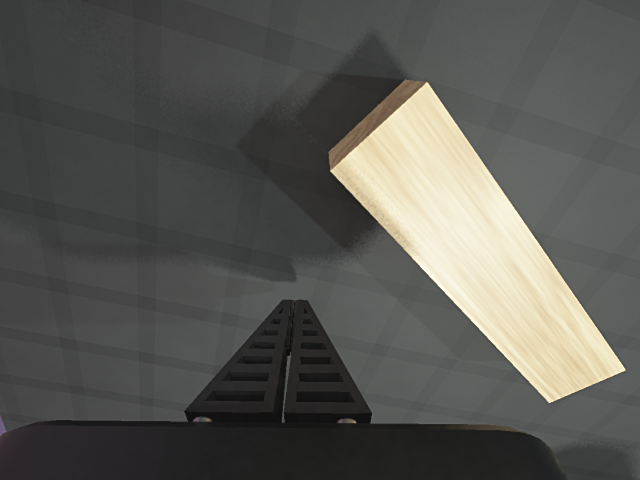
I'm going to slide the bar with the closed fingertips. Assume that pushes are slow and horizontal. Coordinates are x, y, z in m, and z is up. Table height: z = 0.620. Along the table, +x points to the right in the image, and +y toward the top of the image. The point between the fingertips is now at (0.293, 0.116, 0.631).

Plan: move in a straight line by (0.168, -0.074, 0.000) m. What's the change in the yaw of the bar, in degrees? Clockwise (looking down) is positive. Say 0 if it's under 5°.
0
